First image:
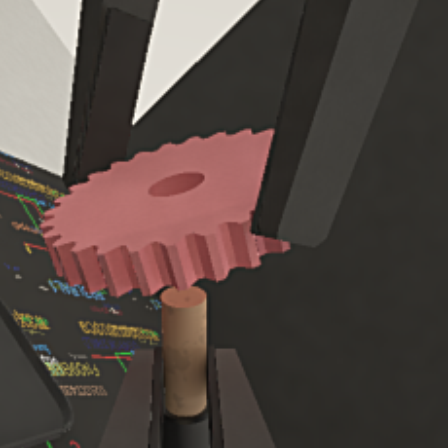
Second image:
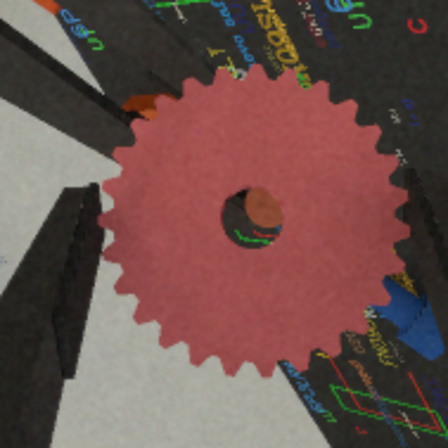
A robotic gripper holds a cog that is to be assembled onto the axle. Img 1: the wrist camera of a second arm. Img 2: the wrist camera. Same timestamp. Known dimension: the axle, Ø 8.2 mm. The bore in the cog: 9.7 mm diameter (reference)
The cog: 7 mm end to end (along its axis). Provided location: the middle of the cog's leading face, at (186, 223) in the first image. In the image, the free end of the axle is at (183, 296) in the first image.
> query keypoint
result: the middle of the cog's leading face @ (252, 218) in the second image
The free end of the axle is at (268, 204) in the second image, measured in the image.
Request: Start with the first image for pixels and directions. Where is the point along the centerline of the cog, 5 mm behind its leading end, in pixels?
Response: (179, 196)

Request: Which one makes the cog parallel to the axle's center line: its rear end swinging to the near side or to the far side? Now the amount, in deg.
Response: 1.0 degrees to the near side

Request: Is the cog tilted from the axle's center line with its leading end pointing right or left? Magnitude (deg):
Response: 13.1 degrees right

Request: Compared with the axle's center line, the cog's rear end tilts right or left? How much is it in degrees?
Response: 13.1 degrees left

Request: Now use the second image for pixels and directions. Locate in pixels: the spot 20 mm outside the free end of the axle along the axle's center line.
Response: (250, 220)

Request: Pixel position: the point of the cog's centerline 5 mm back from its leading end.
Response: (252, 217)

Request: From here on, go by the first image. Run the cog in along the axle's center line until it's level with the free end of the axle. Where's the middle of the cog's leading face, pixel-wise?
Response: (187, 296)

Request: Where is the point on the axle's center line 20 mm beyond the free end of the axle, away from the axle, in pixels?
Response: (181, 191)

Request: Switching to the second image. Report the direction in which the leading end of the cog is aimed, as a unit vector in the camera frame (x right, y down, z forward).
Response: [0.07, 0.16, 0.98]

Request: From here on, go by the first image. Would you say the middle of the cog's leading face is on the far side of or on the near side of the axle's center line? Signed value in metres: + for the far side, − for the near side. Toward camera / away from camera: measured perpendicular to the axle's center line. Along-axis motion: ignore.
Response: -0.0002

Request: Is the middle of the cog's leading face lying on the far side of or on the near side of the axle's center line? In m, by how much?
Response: 0.0002 m to the near side

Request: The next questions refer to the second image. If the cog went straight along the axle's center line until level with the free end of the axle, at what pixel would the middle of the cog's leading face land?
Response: (264, 207)

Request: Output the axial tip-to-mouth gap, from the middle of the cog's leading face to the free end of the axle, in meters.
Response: 0.0144
